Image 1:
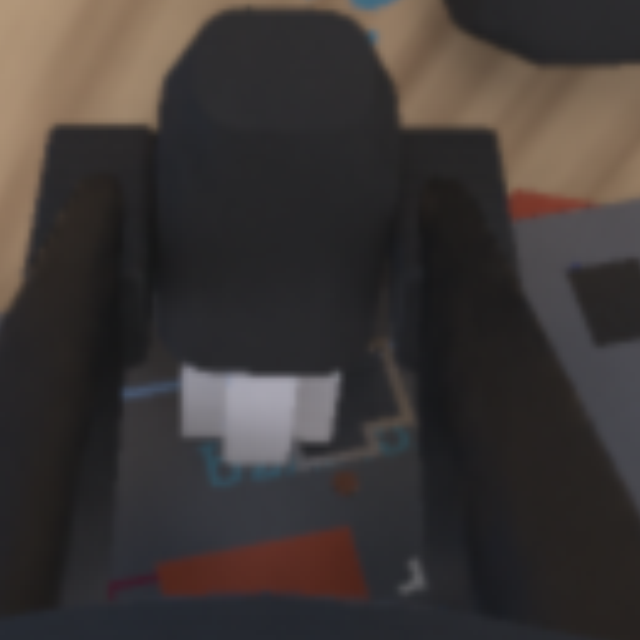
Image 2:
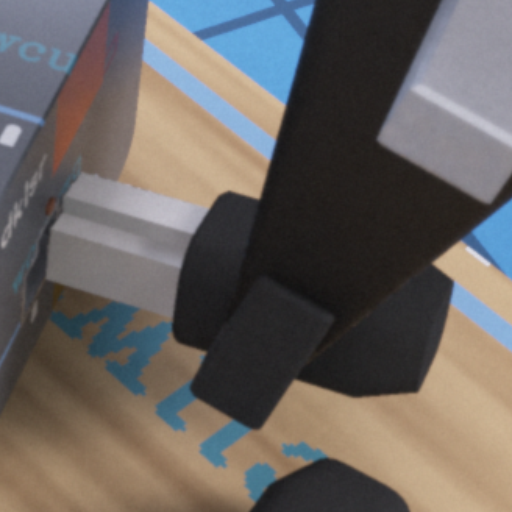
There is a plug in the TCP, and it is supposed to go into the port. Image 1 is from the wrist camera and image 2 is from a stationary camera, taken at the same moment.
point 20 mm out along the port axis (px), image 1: (326, 238)
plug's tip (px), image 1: (256, 403)
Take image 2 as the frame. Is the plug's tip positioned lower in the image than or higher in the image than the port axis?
higher
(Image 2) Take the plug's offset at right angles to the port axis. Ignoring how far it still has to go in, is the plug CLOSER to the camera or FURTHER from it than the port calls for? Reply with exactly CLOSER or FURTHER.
FURTHER
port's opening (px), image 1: (319, 394)
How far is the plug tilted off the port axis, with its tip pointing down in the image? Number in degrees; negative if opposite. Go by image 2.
1
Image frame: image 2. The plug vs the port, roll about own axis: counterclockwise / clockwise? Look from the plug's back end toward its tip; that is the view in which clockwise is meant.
clockwise
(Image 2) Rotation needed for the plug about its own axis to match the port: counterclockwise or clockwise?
counterclockwise
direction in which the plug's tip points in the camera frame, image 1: [-0.03, 0.58, 0.81]
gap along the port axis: 0.6 mm
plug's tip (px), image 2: (66, 225)
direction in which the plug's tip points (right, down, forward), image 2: [-0.91, -0.28, 0.30]
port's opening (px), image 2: (44, 258)
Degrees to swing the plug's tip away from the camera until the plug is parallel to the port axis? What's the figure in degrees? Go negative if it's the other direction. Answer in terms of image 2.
-4
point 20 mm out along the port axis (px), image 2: (223, 316)
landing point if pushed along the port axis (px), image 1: (256, 407)
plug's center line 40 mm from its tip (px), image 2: (427, 334)
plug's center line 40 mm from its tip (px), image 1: (283, 76)
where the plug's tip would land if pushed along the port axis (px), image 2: (62, 223)
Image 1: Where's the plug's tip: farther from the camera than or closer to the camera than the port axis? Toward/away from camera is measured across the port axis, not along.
closer
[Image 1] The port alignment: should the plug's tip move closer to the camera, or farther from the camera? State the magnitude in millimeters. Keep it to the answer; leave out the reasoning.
farther, 1.3 mm
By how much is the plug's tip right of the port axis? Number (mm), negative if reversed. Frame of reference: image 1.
-5.0
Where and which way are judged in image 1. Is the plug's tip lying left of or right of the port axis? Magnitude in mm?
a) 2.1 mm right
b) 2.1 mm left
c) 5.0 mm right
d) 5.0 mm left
d
